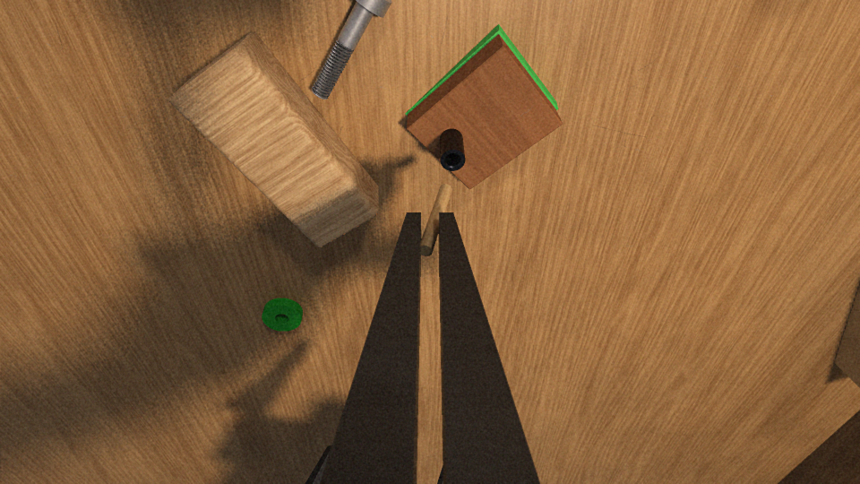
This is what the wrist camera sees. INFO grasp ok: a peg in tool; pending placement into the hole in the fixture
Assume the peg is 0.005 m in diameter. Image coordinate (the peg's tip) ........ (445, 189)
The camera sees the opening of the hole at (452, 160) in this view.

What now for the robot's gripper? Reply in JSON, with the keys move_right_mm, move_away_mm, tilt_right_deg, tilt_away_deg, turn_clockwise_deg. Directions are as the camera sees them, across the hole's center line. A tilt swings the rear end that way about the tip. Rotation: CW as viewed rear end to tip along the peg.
{"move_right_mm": 3.5, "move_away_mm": -3.9, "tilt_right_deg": 12, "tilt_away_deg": 2, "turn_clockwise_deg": 0}
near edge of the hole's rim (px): (452, 154)
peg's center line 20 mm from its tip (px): (435, 219)
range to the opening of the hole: 18.4 cm
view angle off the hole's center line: 32°
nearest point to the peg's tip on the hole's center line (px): (454, 180)
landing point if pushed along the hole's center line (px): (444, 169)
